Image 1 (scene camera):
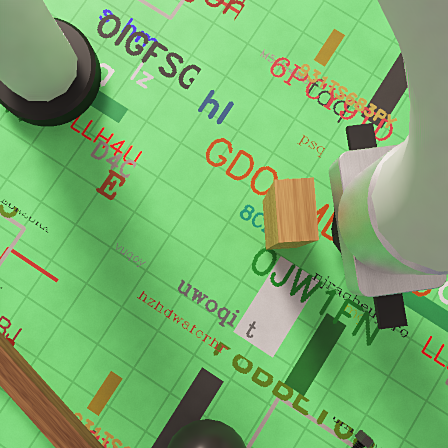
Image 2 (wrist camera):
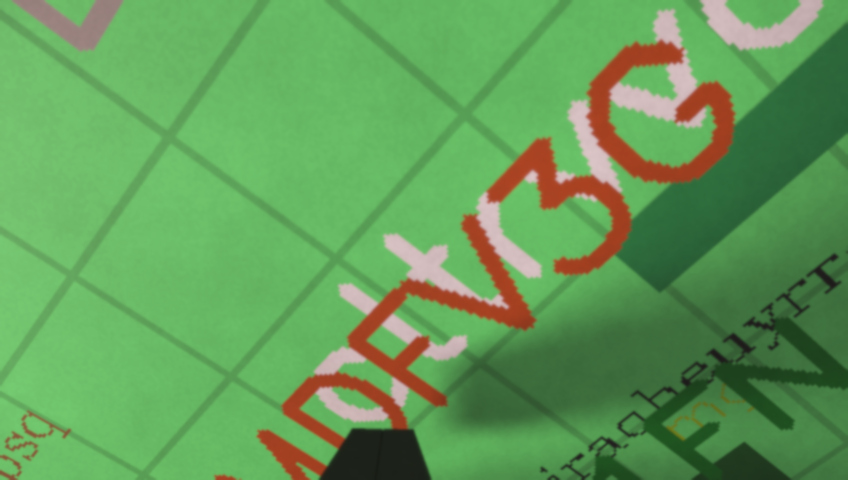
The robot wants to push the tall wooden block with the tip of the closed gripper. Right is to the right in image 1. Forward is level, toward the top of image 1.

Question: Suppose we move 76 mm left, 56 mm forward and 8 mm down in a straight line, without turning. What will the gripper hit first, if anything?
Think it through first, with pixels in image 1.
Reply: Path of the gripper's tip: (342, 234) to (247, 169)
Height above the table: 12 mm to 4 mm
After 15 mm, a finger hits the tall wooden block at (313, 177).
Answer: The tall wooden block
